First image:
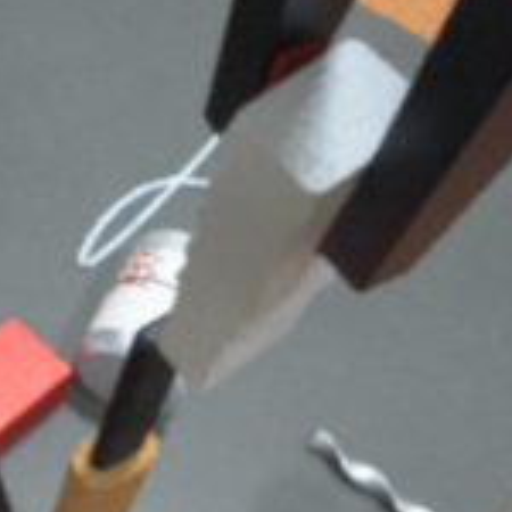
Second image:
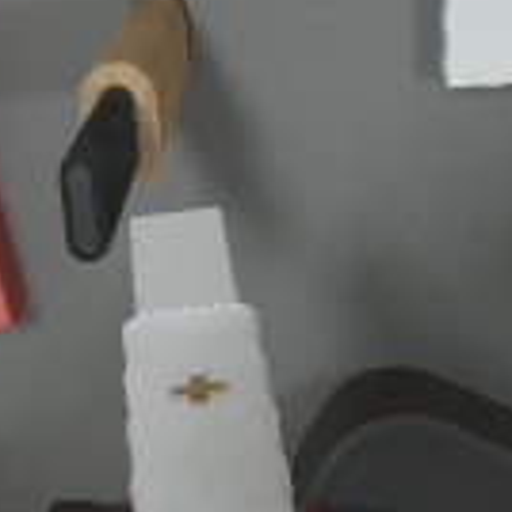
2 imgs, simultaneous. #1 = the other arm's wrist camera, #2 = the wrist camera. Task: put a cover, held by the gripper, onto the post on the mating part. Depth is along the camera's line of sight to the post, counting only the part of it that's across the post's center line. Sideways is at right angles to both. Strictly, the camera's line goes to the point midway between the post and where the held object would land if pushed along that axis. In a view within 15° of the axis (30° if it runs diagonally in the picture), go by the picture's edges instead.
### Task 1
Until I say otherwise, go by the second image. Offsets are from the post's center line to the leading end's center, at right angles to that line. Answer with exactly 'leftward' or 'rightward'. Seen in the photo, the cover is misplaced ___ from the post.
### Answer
rightward
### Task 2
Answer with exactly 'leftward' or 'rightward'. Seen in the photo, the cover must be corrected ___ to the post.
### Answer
leftward
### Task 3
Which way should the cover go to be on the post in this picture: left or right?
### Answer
left
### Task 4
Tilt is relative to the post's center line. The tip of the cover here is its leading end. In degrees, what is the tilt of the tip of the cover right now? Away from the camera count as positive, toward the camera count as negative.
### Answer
-8°
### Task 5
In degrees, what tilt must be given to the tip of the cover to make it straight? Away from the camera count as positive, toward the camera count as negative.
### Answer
+8°
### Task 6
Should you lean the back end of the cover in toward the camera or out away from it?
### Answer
toward
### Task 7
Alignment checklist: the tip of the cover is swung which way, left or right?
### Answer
left
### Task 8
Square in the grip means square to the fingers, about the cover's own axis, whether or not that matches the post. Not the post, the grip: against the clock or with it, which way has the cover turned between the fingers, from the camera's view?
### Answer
against
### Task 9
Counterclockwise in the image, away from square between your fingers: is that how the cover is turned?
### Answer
Yes
